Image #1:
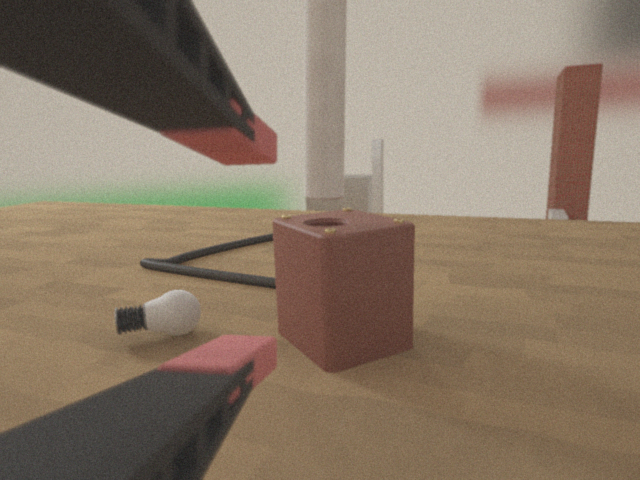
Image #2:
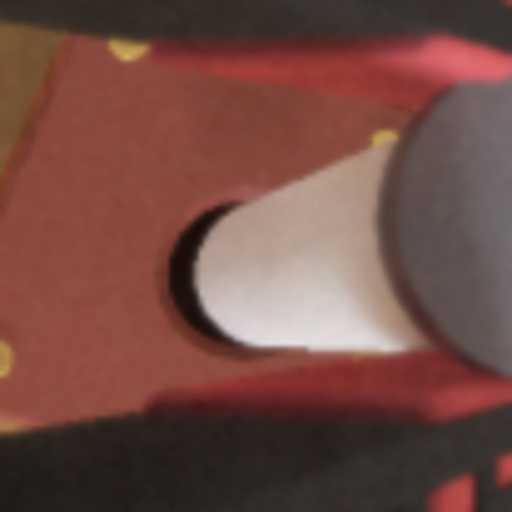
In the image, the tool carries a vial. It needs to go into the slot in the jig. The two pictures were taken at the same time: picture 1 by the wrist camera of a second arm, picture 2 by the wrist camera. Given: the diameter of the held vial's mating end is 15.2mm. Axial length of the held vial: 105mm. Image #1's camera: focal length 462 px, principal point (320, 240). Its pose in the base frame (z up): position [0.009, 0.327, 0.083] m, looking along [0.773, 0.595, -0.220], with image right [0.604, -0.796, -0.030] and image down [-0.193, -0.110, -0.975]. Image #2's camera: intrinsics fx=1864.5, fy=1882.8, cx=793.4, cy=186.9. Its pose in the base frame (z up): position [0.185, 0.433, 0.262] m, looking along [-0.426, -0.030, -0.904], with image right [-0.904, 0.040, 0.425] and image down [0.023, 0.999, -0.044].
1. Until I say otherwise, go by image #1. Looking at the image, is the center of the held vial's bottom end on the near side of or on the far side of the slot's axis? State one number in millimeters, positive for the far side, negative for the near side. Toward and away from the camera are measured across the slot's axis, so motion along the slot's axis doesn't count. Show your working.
Tip at (324, 197), slot at (326, 221)
Gap along the axis ≈ 9.6 mm
Pushed straight in, it lands at (325, 222)
Its miss has a component of 0.3 px to the near side
Scale that way ≈ 0.47 px/mm
Offset = 0.3 / 0.47 = 0.6 mm
Final answer: -0.6

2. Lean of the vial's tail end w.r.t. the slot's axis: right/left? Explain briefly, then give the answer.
Tip at (324, 197)
50 mm back along its center line: (325, 60)
If it were straight, that would be at (320, 60)
The difference has a component of 4.5 px right
At about 2.77 px/mm, that's 4.5 / 2.77 = 1.6 mm
Its tail end leans asin(1.6 / 50) = 2° that way, so its tip points left
Final answer: Right

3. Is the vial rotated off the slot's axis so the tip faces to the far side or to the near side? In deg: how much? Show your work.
If it were straight, the vial would be seen about 82° from end-on
It's seen about 82° from end-on
Its tail end leans 82 - 82 = 0°
Final answer: 0°
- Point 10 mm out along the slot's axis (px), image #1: (326, 196)
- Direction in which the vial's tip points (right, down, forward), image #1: [0.00, 0.97, 0.22]
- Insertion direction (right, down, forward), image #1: [0.03, 0.98, 0.22]
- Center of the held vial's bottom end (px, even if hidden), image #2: (269, 273)
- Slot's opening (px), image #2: (245, 273)
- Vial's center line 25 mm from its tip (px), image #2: (310, 265)
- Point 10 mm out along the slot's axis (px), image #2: (260, 273)
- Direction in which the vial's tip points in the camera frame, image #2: [-0.41, 0.07, 0.91]
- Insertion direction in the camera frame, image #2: [-0.42, 0.04, 0.90]
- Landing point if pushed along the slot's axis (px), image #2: (254, 273)
